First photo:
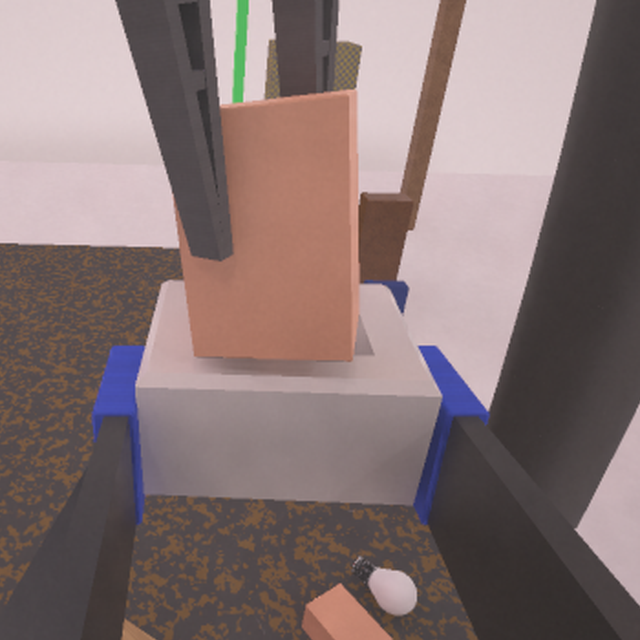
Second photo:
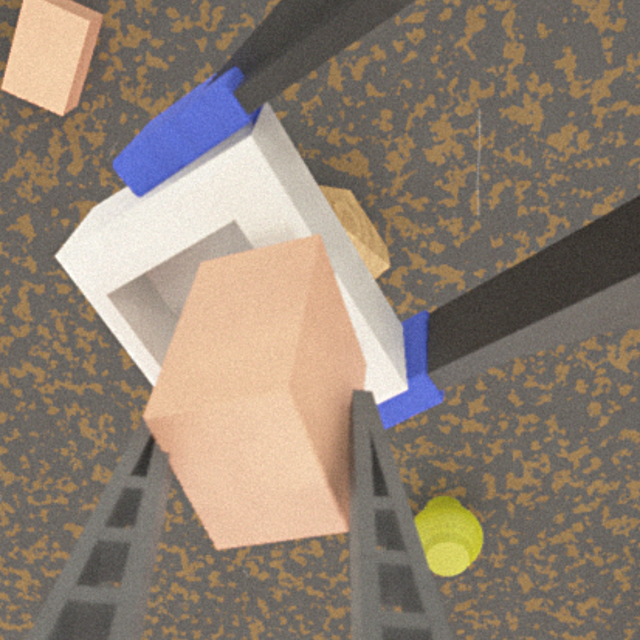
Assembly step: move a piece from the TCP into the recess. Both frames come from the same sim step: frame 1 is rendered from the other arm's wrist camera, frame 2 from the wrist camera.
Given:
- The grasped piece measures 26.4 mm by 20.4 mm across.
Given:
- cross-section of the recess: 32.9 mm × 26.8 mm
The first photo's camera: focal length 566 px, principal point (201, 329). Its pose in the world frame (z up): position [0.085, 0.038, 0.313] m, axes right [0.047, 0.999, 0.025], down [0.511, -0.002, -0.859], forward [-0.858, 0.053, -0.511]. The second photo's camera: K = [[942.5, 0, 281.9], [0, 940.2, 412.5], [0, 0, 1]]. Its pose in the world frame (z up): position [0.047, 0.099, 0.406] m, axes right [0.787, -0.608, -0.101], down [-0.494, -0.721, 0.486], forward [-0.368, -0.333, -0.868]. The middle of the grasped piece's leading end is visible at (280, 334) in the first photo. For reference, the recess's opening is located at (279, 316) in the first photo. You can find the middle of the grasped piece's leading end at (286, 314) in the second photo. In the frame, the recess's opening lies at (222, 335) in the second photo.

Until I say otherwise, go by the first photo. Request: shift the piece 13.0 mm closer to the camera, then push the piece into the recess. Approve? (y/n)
No. That move goes the wrong way. Swing the piece's tail end 8° right and 7° closer to the camera, pivoting on its leading end. Turn it 13° counterclockwise, as seen from its tail end. Move the piece 13.0 mm farther from the camera. Then guide it straight in.
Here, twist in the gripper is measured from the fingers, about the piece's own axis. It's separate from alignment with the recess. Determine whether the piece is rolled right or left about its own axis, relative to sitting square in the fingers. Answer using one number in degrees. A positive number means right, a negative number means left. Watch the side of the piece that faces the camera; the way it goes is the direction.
+24
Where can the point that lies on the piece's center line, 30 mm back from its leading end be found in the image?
(269, 164)
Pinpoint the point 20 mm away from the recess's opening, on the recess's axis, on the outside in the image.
(286, 223)
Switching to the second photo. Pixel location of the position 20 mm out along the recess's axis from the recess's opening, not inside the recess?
(205, 390)
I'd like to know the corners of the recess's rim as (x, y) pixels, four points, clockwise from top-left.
(105, 294), (235, 219), (336, 374), (211, 436)
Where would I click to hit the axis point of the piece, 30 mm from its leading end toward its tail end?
(259, 431)
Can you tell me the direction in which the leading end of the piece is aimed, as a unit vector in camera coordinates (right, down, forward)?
[0.13, -0.64, 0.75]
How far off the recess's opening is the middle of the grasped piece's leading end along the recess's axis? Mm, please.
3.7 mm
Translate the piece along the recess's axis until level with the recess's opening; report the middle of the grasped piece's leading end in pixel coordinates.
(288, 305)
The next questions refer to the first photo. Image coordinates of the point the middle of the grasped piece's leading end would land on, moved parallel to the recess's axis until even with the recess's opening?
(279, 352)
